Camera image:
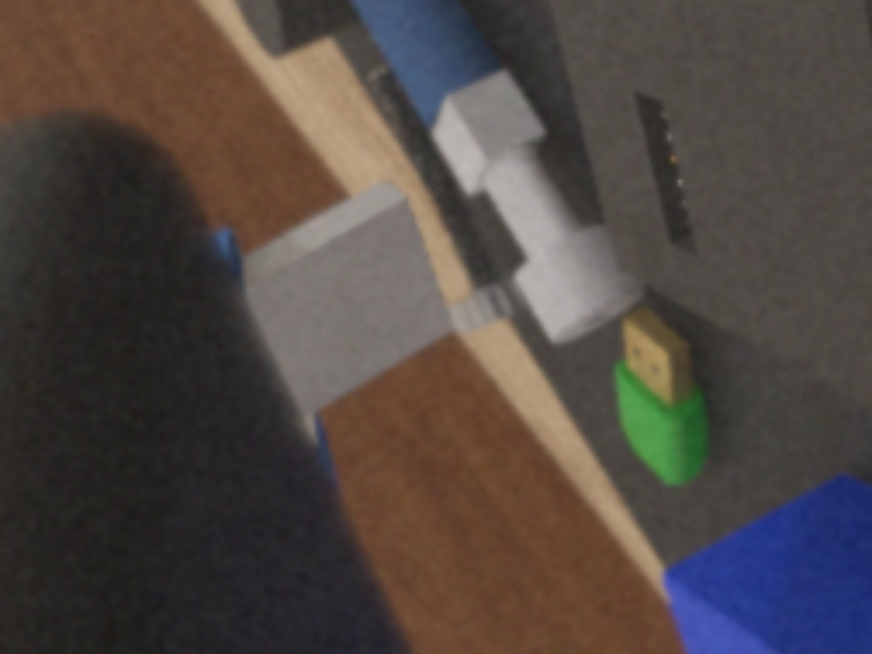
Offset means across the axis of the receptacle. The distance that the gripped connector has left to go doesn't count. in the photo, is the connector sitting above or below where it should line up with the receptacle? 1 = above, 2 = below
1
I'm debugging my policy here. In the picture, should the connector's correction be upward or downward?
Downward
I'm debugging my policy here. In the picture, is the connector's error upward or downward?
Upward
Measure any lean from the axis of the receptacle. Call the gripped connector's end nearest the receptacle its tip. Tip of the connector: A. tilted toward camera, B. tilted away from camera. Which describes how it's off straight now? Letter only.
A
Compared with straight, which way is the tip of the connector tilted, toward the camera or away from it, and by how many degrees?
Toward the camera, 2.5°
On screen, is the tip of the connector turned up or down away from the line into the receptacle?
up
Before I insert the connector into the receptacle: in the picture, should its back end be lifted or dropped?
Lifted
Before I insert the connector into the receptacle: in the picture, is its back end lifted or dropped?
Dropped
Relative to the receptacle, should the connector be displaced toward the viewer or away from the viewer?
Toward the viewer
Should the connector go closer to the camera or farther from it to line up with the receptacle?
Closer
